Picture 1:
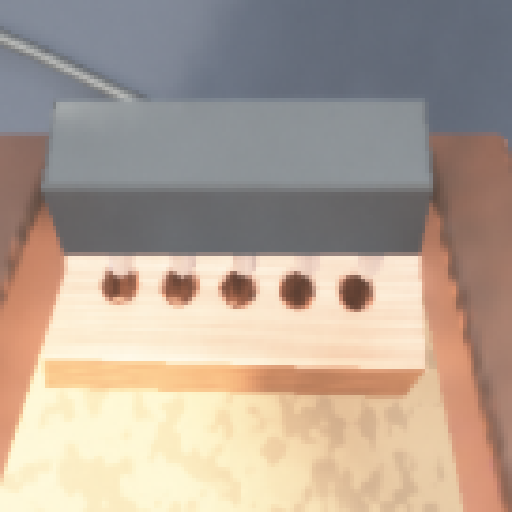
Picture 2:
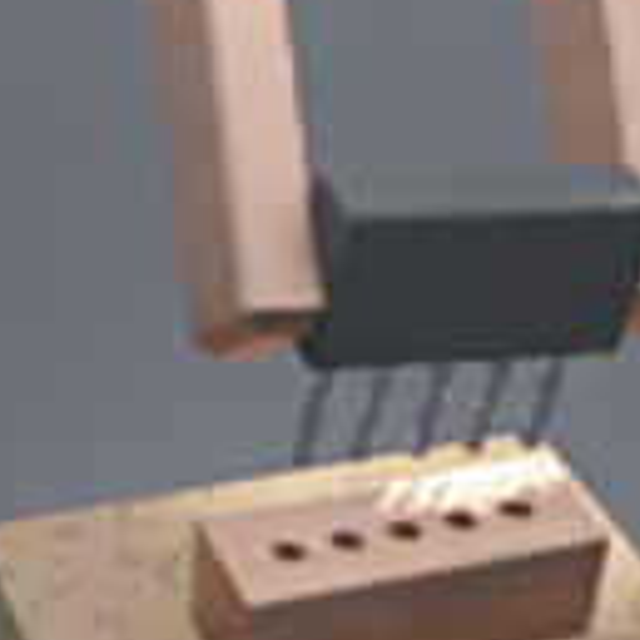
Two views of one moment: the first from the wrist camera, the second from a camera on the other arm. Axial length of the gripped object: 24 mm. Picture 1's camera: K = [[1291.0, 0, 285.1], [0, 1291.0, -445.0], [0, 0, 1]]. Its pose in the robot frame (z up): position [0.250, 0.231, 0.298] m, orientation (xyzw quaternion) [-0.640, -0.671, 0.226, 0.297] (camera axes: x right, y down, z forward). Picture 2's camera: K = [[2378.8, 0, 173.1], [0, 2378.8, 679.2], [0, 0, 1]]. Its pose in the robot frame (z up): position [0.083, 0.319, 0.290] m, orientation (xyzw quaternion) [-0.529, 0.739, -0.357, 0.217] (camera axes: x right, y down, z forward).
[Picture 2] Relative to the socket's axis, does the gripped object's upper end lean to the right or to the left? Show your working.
Bottom at [416, 452]
20 mm back along its center line: [482, 235]
If it were straight, that would be at [450, 230]
The difference has a component of 33.0 px to the right
At about 13.61 px/mm, that's 33.0 / 13.61 = 2.4 mm
Its upper end leans asin(2.4 / 20) = 7° that way, so its bottom points to the left
Answer: Right

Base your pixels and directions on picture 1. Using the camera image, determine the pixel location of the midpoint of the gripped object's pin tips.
[245, 262]

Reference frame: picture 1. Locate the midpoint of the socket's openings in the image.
[238, 286]

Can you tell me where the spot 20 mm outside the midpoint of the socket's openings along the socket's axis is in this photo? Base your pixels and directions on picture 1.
[261, 212]

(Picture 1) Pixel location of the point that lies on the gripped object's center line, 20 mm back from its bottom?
[239, 164]

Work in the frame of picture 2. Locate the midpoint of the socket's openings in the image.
[405, 527]

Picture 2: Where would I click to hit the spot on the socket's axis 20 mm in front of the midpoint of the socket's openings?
[437, 317]

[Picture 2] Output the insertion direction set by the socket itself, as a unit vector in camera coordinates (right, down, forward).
[-0.06, 0.76, 0.65]

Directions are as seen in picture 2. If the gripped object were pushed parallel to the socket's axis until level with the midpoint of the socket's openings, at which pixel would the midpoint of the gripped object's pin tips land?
[405, 527]

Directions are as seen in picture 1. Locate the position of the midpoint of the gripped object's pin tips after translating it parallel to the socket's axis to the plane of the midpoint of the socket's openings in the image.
[238, 287]

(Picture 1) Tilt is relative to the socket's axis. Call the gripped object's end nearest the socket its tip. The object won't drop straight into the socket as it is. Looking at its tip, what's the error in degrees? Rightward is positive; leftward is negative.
+6°

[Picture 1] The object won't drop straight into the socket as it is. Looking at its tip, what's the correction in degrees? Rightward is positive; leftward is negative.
-6°
